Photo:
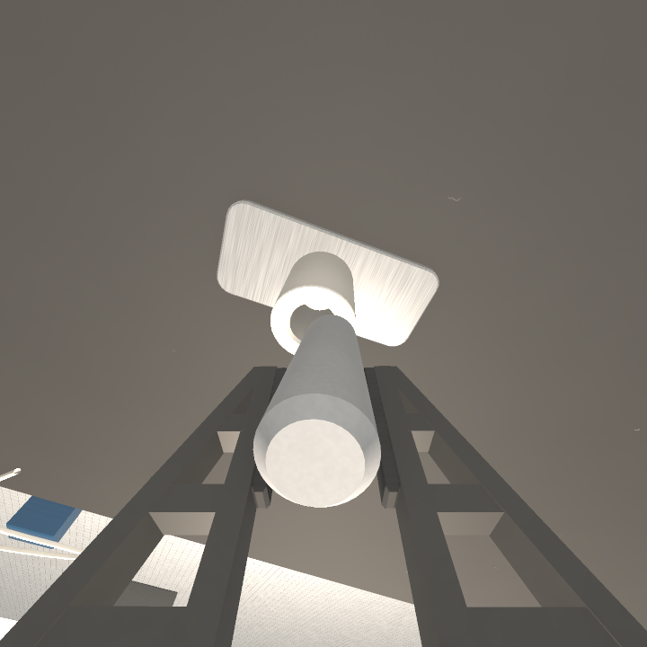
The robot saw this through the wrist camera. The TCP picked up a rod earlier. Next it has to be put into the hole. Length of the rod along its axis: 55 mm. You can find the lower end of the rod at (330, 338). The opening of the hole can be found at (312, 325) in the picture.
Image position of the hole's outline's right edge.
(336, 328)
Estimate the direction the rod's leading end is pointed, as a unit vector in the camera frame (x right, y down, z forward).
[0.06, -0.20, 0.98]
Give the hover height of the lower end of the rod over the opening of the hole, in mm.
8 mm
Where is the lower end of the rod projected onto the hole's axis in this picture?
(310, 339)
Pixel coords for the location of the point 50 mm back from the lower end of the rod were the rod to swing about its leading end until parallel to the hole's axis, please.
(317, 522)
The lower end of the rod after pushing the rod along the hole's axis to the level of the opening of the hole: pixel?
(331, 324)
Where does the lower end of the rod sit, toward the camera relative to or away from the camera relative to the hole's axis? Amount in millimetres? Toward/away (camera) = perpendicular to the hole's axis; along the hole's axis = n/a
toward, 1 mm
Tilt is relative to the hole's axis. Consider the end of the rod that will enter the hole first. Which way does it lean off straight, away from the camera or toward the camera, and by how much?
Away from the camera, 18°
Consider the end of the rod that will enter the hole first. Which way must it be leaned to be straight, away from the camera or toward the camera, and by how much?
Toward the camera, 18°
